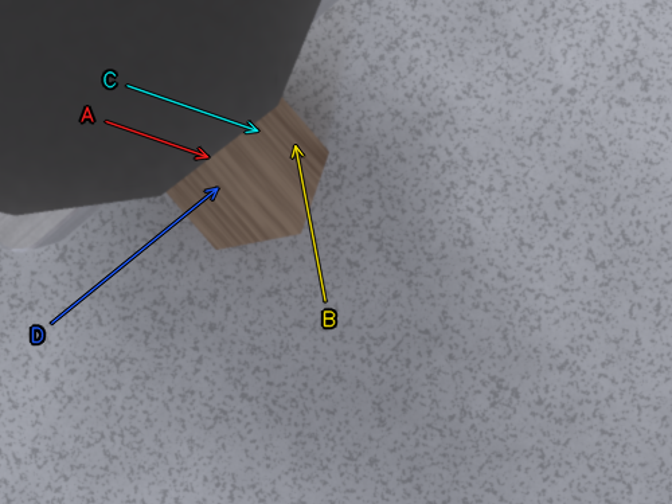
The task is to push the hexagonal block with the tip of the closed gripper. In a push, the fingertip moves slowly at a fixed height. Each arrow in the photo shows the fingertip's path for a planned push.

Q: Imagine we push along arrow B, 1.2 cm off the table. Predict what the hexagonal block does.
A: It slides, and turns counterclockwise by about 40° (seen from above).
